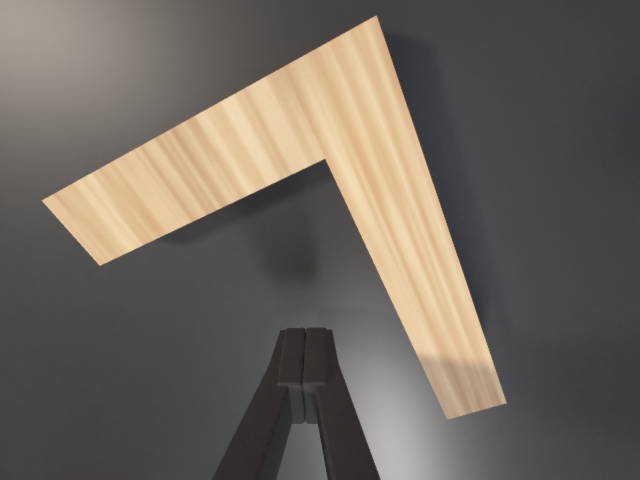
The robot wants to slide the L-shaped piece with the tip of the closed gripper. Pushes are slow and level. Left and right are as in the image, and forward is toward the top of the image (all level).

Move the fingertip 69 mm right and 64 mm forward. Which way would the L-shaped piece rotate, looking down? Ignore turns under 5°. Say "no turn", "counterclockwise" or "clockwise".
counterclockwise
